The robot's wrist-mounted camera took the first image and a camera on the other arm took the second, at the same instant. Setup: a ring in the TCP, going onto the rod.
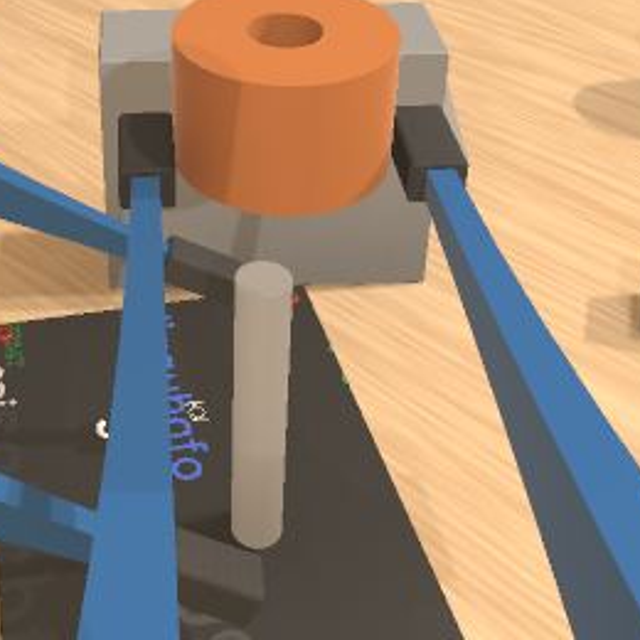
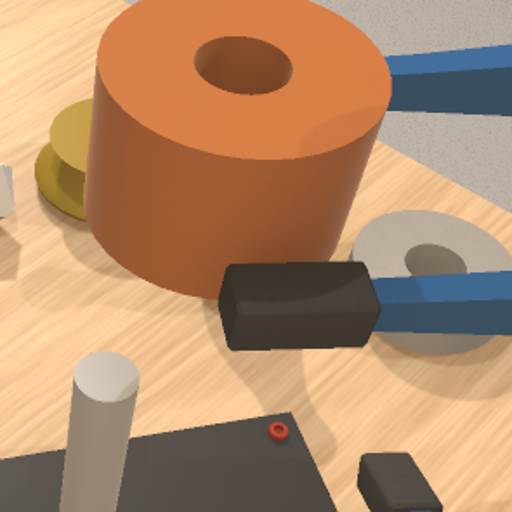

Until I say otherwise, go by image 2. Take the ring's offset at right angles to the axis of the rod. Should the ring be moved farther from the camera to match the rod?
No

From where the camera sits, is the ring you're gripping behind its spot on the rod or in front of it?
Behind

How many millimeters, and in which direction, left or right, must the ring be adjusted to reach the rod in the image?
10 mm, left

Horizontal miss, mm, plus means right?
10 mm
